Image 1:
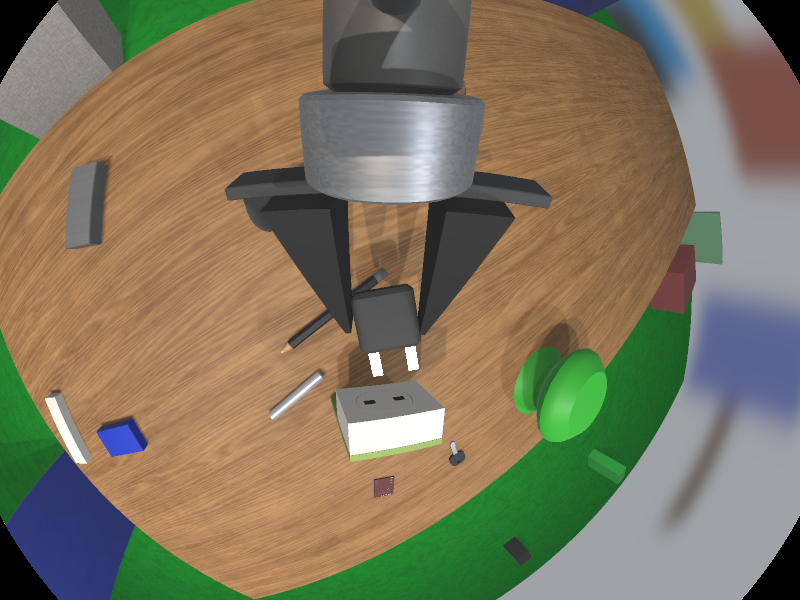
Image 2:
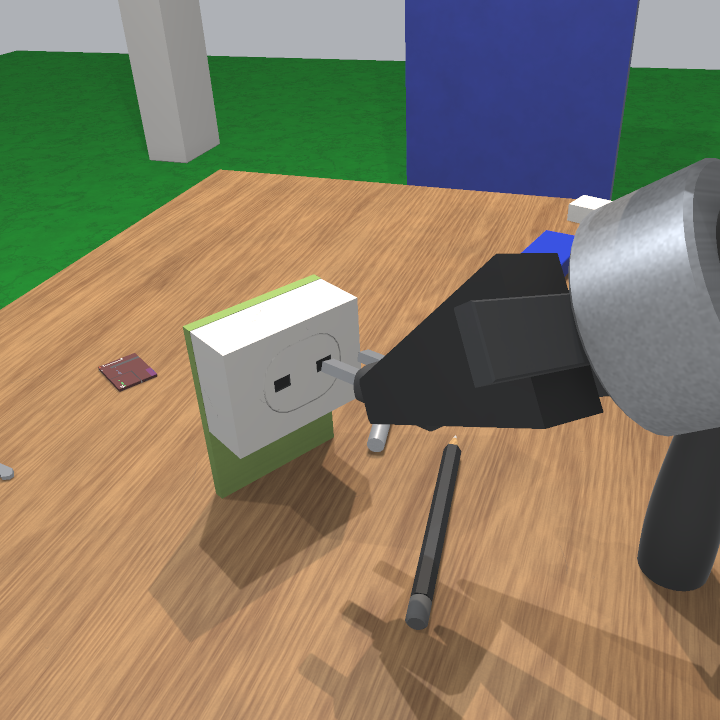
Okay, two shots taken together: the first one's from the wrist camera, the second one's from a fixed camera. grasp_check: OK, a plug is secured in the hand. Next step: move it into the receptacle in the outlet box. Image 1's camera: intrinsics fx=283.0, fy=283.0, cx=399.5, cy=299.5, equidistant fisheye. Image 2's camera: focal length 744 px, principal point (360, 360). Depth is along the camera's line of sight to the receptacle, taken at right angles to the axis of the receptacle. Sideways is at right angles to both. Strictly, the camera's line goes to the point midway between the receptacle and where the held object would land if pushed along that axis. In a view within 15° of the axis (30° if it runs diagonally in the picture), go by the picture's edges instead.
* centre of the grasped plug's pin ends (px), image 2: (344, 359)
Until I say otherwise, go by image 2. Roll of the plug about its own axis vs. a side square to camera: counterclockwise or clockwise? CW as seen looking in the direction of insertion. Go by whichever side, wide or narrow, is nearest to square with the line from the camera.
counterclockwise
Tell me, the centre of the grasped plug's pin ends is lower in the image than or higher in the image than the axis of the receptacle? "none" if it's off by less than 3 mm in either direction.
higher
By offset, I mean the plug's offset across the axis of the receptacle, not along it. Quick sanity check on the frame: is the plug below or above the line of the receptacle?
Above
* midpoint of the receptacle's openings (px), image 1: (384, 400)
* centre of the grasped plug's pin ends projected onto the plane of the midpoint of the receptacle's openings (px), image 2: (298, 330)
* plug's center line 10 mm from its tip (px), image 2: (365, 367)
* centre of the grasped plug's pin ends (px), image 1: (396, 372)
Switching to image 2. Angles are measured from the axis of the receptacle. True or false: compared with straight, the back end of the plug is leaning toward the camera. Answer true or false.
false
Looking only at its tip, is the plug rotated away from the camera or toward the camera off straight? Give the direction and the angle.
Toward the camera, 8°
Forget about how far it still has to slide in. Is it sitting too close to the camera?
Yes
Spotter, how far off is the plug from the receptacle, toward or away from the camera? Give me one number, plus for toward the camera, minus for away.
+16 mm
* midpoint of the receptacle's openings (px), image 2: (303, 373)
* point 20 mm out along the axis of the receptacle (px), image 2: (332, 392)
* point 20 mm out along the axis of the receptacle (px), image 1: (384, 375)
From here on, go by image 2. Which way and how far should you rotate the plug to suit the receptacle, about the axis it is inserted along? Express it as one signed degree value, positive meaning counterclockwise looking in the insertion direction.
+18°
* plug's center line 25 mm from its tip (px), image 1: (389, 334)
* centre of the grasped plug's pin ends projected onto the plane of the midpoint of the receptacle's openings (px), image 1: (395, 414)
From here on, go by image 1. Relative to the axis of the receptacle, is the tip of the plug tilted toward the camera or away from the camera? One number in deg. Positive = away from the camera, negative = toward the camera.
4
